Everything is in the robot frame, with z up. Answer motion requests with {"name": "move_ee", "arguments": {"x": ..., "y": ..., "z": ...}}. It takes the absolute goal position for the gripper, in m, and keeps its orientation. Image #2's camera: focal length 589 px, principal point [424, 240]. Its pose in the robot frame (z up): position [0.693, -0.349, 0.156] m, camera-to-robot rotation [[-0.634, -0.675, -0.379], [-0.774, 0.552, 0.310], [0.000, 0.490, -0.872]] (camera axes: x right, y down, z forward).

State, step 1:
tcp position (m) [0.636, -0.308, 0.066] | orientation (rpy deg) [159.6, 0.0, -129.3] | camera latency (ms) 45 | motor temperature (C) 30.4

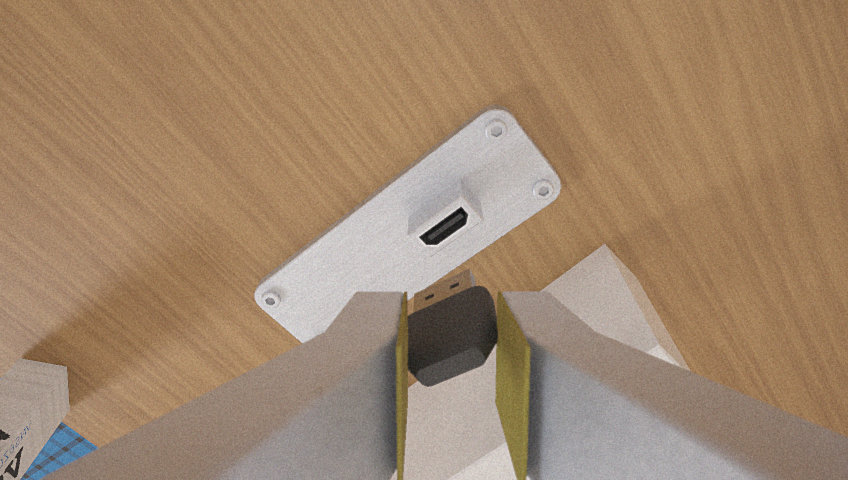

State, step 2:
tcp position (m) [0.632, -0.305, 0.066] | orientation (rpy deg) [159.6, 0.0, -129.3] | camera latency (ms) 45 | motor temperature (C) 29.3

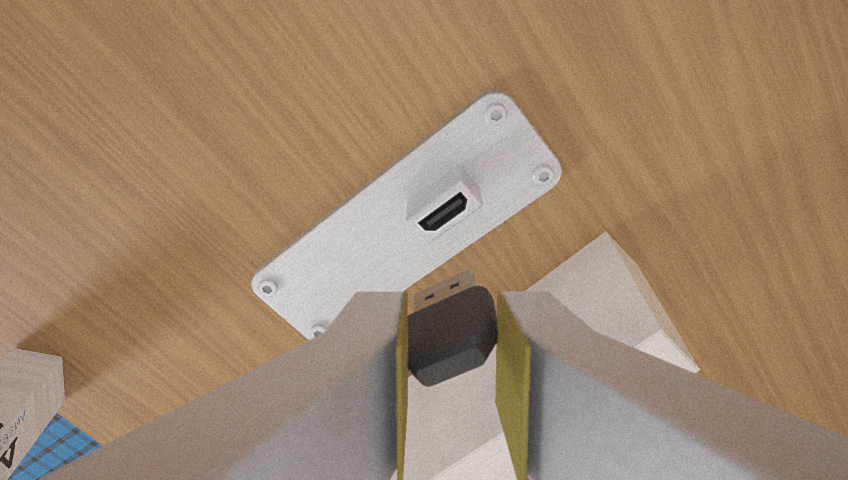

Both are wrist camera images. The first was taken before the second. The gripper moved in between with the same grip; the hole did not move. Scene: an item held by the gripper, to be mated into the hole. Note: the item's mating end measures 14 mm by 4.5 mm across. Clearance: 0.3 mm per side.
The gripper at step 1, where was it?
[0.636, -0.308, 0.066]
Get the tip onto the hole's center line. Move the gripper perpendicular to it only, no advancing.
{"name": "move_ee", "arguments": {"x": 0.635, "y": -0.308, "z": 0.066}}
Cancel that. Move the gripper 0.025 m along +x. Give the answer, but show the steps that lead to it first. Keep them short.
Now at [0.632, -0.305, 0.066]
Move by [0.025, 0.000, 0.000]
x: 0.632 + 0.025 = 0.657
y: -0.305 + 0.000 = -0.305
z: 0.066 + 0.000 = 0.066
Answer: {"name": "move_ee", "arguments": {"x": 0.657, "y": -0.305, "z": 0.066}}
